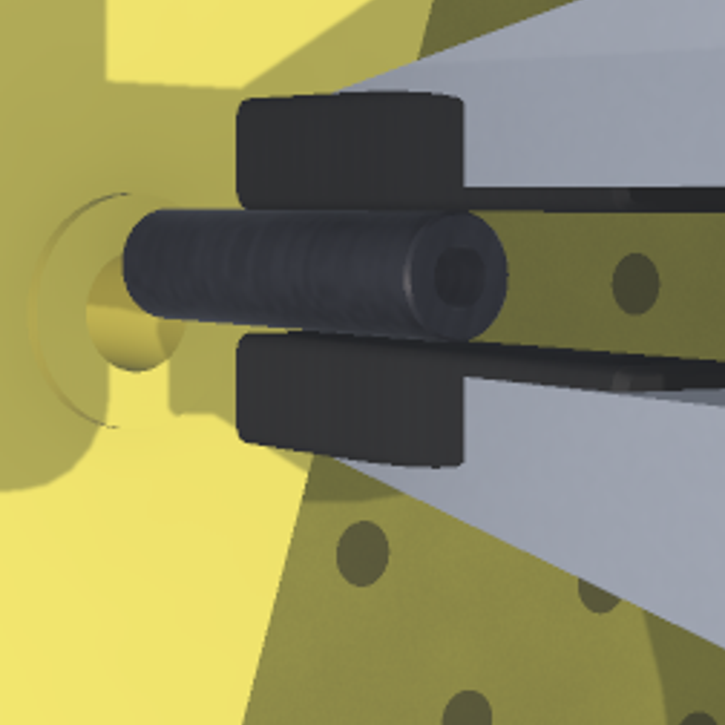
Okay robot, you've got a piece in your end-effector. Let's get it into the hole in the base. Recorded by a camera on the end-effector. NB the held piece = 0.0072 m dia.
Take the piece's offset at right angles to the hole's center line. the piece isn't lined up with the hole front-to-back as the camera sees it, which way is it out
back, away from the camera
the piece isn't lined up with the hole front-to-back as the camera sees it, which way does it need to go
forward, toward the camera
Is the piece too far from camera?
Yes
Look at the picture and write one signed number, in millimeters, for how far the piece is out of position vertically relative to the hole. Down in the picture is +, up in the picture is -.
-3.3 mm
